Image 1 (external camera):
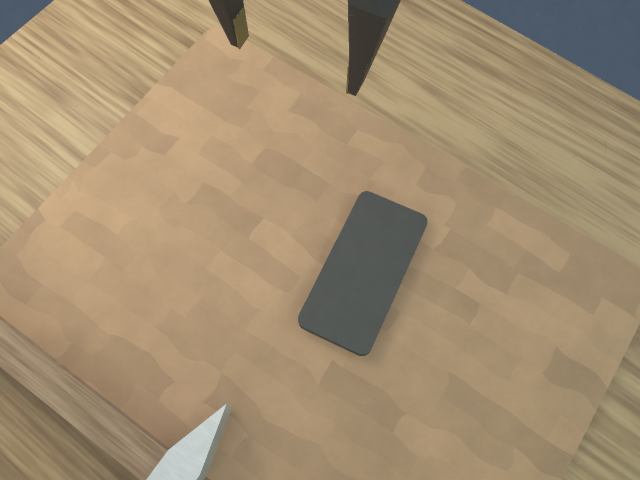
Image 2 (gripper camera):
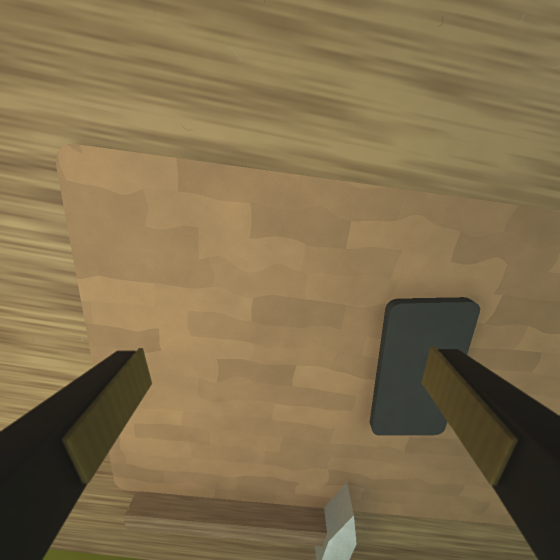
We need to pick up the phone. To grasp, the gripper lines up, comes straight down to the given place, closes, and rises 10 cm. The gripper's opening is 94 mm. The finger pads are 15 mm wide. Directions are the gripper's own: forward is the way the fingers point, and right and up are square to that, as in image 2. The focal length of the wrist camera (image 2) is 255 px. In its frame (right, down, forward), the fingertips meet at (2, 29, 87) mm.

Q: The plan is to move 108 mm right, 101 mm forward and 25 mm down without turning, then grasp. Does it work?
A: No

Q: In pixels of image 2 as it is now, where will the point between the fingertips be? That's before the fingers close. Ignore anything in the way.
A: (431, 298)

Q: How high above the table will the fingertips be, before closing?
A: 7 mm

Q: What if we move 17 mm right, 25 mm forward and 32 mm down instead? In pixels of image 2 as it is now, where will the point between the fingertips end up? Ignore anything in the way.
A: (321, 382)

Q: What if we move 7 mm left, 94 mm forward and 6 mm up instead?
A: (274, 262)
